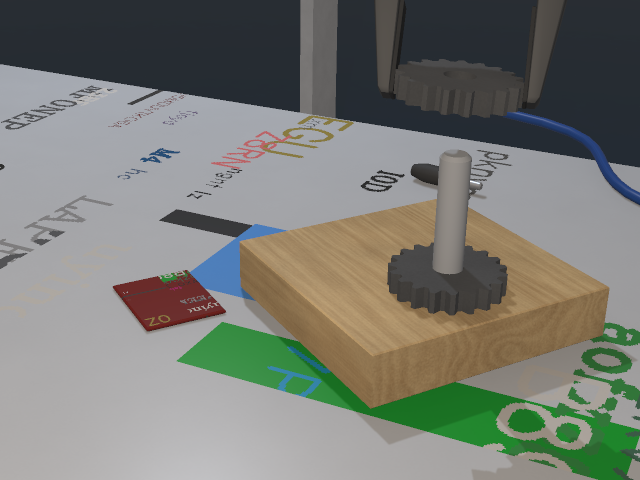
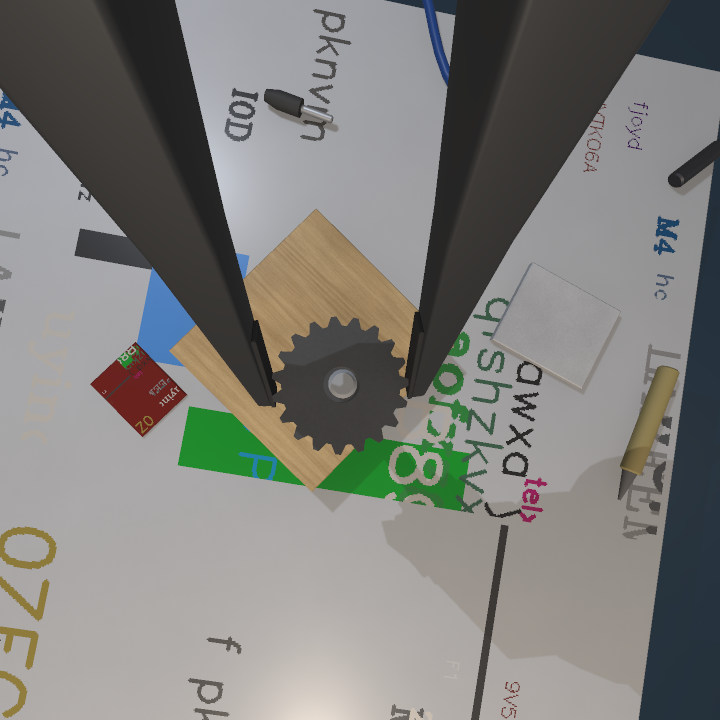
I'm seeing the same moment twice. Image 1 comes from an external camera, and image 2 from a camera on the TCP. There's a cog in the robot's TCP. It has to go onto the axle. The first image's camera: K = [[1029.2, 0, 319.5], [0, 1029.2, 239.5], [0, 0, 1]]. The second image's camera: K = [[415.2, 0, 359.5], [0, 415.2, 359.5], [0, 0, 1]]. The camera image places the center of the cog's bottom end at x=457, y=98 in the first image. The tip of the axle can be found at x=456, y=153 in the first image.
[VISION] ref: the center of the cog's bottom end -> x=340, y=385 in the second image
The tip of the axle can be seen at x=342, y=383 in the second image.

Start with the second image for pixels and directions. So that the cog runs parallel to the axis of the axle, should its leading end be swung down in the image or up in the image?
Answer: Up

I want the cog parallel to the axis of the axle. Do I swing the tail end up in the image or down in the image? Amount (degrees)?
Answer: Down, 2°

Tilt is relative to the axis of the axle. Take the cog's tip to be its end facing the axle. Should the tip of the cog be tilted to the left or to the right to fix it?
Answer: The tip should be tilted to the right.

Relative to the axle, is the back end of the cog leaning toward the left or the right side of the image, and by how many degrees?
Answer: Toward the right side, 3 degrees
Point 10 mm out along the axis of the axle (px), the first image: x=458, y=125
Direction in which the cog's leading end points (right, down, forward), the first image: [-0.07, 0.91, 0.40]
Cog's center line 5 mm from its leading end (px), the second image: x=341, y=384
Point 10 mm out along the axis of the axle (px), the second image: x=343, y=384
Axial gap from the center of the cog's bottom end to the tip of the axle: 19.1 mm
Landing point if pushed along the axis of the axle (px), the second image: x=340, y=384
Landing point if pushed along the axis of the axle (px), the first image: x=453, y=153

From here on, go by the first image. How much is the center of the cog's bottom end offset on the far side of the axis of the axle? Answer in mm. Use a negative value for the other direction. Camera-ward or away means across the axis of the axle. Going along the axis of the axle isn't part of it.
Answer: +0.1
